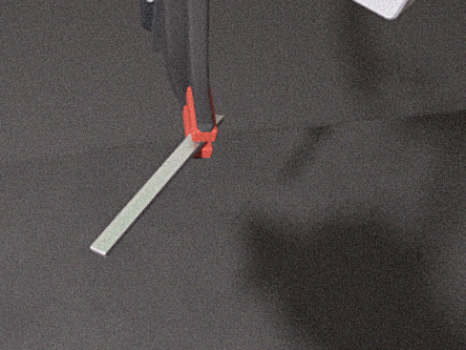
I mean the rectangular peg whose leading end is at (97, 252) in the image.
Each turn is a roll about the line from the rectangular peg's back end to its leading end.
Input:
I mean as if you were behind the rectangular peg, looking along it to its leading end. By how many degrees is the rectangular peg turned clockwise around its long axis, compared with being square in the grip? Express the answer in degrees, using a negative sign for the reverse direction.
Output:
19
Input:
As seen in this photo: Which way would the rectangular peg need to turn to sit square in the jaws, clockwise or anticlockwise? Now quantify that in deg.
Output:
19° clockwise
